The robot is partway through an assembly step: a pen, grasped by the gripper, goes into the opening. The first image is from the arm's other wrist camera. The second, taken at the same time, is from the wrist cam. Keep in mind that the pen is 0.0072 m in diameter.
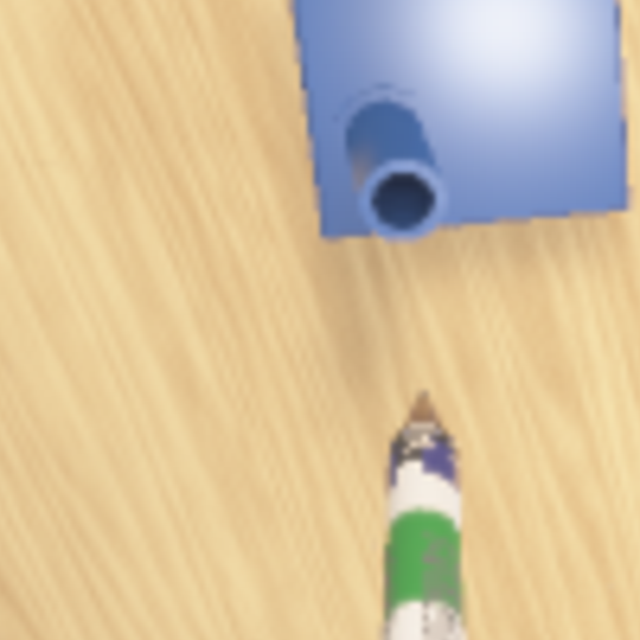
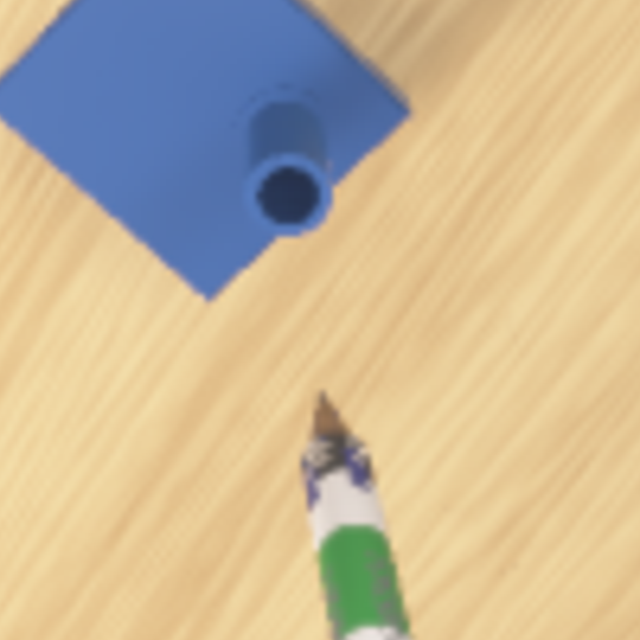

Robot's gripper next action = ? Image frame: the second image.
Tilt the pen's rear end 3 degrees to the left and 4 degrees toward the viewer, pivoting on its leading end. Shift the pen 2.3 mm to the left and 3.0 mm toward the viewer. Then push it straight in.
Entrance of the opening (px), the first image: x=403, y=201
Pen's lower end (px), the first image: x=423, y=391
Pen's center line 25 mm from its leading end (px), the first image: x=423, y=495
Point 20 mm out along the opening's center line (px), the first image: x=416, y=246
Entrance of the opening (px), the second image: x=288, y=196
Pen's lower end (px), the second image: x=321, y=393
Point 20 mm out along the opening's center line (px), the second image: x=291, y=237
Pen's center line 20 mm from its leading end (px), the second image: x=339, y=482

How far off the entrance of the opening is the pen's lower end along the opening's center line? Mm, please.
Can't tell exactly at this size: about 64 to 92 mm. A closer look would settle it.
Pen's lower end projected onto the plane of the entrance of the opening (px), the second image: x=306, y=214
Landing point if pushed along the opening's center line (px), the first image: x=377, y=202
